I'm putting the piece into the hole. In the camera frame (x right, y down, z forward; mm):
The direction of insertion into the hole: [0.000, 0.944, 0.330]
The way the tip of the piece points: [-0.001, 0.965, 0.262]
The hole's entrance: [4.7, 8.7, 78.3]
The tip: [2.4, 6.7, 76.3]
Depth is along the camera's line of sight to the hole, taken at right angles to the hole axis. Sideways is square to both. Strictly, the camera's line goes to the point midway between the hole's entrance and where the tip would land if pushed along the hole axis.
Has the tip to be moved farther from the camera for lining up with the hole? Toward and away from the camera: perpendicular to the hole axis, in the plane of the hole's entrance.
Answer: yes
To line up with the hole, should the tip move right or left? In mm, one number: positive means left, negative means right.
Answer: -2
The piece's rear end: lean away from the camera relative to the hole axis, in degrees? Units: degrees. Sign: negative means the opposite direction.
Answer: 4
